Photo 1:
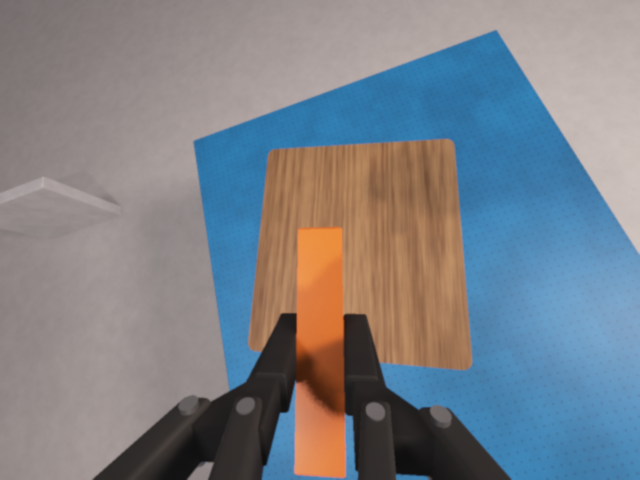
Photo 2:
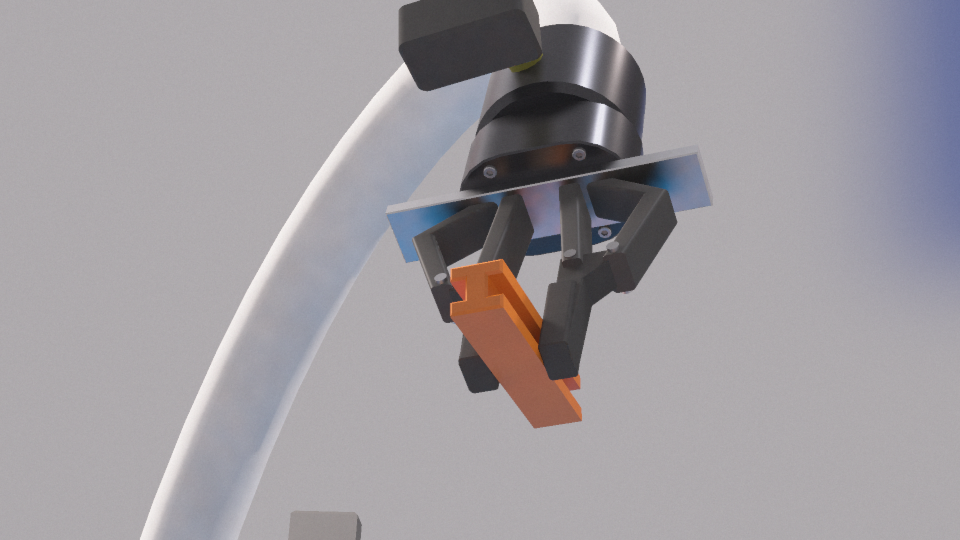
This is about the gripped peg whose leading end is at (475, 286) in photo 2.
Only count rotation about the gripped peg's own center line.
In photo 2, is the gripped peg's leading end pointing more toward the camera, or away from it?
Toward
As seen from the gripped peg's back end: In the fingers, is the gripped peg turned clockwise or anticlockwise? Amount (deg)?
0 degrees
